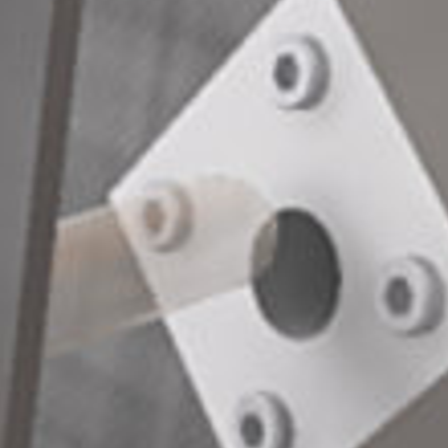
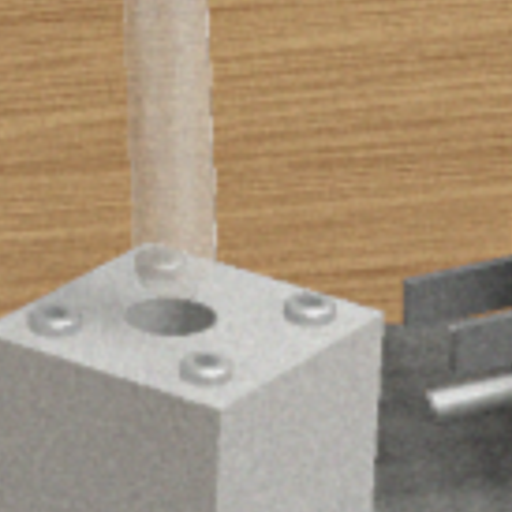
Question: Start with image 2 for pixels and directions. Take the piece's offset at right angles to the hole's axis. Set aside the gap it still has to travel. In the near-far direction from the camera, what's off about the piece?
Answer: It's too near the camera.
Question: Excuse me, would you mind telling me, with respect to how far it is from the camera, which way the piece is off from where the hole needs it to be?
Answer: Too near the camera
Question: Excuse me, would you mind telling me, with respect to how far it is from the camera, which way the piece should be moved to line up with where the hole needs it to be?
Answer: Farther from the camera
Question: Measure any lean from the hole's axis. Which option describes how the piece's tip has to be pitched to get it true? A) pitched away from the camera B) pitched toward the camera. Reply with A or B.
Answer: A
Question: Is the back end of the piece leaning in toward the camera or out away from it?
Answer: away
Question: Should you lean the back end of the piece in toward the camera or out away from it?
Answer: toward
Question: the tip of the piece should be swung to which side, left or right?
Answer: left
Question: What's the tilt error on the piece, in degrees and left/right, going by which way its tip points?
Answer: 4° right
